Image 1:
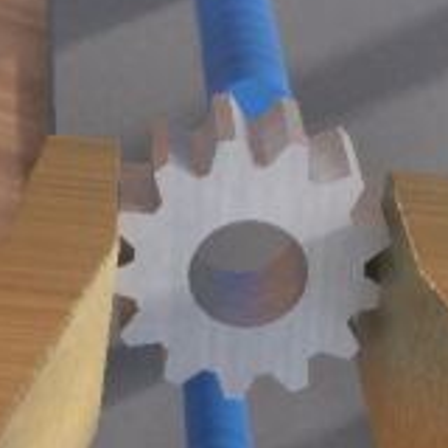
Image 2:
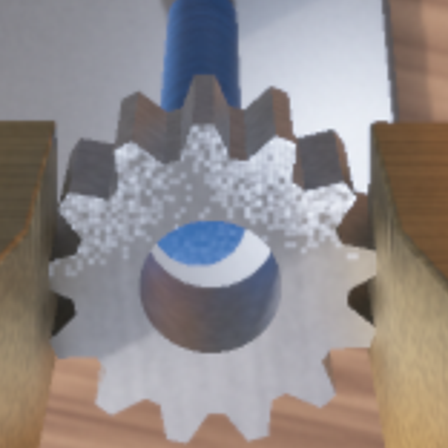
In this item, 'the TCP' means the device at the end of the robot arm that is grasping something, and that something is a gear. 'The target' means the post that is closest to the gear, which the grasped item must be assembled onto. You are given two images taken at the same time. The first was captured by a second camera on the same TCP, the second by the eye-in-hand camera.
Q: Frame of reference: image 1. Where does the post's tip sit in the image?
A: (252, 120)

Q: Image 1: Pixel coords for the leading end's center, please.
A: (240, 222)

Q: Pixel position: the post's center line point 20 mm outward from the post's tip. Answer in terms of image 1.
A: (269, 222)

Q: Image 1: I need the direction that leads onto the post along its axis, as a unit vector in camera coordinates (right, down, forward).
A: [0.00, -0.52, 0.85]

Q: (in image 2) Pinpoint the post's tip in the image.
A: (198, 221)

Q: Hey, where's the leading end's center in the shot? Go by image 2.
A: (210, 226)

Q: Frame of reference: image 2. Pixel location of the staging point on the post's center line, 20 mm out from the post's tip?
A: (195, 351)

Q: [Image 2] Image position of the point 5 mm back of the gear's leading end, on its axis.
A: (210, 257)

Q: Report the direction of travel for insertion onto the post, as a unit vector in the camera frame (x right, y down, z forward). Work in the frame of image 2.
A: [0.00, -0.19, 0.98]

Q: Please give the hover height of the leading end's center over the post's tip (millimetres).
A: 10.8

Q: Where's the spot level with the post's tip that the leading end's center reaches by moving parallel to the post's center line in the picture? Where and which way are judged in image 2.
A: (211, 165)

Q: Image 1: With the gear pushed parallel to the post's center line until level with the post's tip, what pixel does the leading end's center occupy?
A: (233, 168)

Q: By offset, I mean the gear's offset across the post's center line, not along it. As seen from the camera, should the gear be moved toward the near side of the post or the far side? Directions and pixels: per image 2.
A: far

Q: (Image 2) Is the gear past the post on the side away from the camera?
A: No
